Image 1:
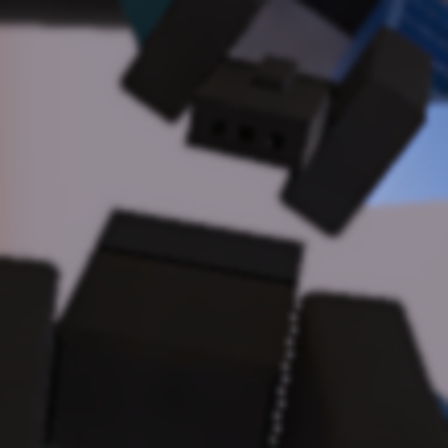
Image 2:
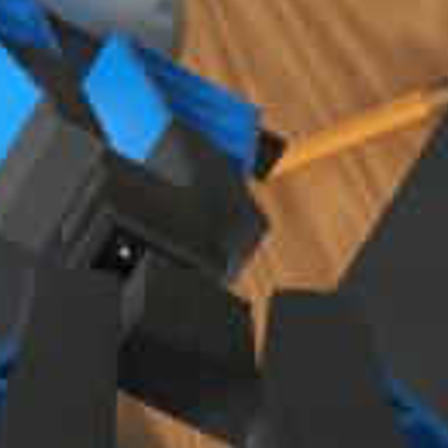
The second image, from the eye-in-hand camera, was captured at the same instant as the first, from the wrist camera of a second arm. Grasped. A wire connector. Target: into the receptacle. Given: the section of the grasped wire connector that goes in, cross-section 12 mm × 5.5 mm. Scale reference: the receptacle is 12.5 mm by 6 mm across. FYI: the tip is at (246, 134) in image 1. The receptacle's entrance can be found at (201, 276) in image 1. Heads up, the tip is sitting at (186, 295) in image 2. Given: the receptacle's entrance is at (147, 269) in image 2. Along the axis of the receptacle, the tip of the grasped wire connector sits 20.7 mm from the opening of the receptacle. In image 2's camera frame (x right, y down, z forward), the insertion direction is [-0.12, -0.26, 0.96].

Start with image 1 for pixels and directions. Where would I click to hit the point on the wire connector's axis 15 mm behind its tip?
(269, 101)
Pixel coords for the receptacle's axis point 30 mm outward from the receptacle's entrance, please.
(238, 158)
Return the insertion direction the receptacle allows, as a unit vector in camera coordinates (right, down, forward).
[-0.16, 0.27, -0.95]
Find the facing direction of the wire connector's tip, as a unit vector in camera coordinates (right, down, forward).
[-0.22, 0.18, -0.96]
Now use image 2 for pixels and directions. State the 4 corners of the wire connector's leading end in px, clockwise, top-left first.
(148, 246), (250, 301), (223, 343), (121, 290)
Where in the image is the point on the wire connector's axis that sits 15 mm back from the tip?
(186, 367)
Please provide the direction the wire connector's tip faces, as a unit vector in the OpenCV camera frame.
[-0.01, -0.29, 0.96]
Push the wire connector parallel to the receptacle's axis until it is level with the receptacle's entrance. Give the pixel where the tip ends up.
(167, 223)
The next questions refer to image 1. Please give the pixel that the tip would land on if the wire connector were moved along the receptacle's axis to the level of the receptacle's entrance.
(222, 213)
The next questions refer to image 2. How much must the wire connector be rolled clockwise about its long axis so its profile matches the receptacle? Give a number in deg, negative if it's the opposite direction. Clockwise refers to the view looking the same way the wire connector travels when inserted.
2
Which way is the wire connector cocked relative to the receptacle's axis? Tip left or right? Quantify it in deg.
right, 6 degrees
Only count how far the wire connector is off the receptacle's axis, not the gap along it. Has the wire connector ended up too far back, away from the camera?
No
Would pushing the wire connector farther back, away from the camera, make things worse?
No
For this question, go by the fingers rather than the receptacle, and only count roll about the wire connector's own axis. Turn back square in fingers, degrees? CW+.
-24°
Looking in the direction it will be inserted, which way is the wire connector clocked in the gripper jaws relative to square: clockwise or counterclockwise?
Clockwise
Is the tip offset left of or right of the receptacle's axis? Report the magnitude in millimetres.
right, 3.5 mm
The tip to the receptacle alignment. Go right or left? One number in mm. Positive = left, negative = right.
3.5
